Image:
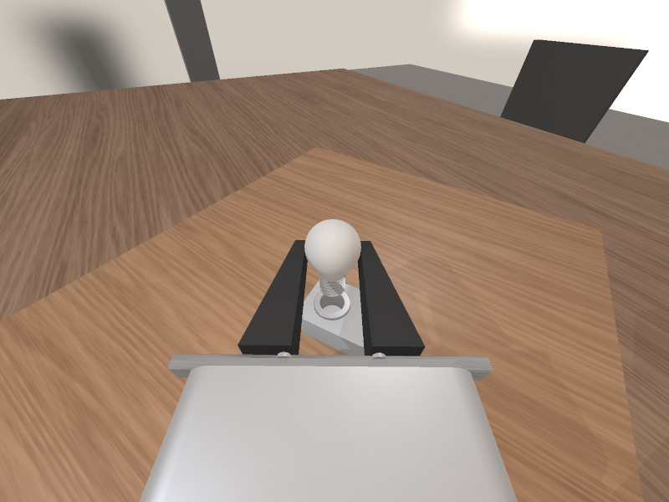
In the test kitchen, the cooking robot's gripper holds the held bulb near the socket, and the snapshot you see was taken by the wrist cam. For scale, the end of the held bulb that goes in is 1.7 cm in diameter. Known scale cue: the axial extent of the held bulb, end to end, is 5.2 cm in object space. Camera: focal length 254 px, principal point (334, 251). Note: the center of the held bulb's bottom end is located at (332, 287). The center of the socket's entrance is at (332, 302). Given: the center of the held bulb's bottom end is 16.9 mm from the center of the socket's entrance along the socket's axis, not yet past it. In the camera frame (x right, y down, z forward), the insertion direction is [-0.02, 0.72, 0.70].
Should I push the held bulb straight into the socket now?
Yes. It's lined up and straight, so slide it straight in.
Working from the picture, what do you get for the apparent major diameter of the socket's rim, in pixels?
25 px
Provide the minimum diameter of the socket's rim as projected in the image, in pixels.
21 px
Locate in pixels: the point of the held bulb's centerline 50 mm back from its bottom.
(333, 229)
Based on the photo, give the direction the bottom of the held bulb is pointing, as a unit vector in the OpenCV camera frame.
[-0.01, 0.71, 0.70]
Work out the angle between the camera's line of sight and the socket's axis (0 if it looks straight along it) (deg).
35°
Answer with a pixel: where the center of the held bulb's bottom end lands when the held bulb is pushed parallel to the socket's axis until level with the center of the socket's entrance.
(332, 302)
